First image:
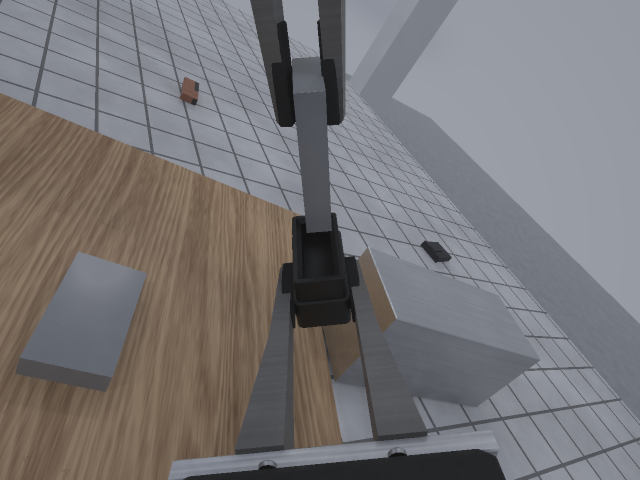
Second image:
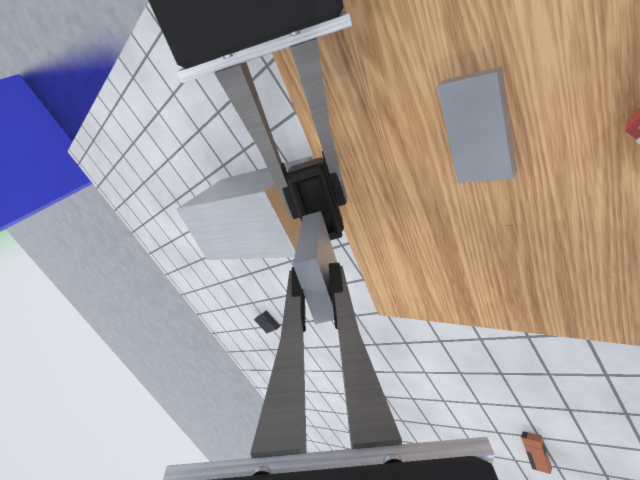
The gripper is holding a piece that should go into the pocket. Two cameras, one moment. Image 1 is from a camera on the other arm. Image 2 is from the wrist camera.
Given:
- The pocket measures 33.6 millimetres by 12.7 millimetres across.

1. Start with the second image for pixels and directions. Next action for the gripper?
Shift the piece 2.8 mm left and 14.6 mm towards the camera. Then guide it straight in.
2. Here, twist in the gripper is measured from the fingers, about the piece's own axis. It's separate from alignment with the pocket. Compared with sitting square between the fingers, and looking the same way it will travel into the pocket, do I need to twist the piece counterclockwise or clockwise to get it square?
clockwise
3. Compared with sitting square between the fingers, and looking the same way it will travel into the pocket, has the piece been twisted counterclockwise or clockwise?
counterclockwise
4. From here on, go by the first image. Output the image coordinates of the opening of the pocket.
[316, 244]
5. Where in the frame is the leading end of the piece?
[317, 208]
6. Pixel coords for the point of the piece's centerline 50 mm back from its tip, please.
[309, 98]
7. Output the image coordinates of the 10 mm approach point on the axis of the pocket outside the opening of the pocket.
[314, 226]
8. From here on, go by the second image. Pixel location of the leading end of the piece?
[320, 238]
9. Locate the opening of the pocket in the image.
[315, 209]
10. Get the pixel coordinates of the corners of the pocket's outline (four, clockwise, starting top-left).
[295, 185], [317, 178], [334, 233], [313, 239]
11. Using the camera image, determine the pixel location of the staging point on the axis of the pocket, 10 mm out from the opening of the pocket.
[315, 215]
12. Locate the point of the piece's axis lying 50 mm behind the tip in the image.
[316, 282]
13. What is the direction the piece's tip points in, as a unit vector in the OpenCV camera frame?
[0.03, -0.40, 0.92]
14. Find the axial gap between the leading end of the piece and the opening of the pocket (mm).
7.6 mm
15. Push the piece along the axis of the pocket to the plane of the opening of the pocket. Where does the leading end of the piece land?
[320, 233]
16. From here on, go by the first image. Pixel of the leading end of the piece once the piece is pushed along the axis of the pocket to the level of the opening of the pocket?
[318, 221]
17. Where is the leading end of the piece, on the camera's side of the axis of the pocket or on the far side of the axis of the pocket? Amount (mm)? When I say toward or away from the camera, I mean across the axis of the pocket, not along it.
Far side, 14.7 mm
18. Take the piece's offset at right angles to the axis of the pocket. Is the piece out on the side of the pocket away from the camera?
Yes
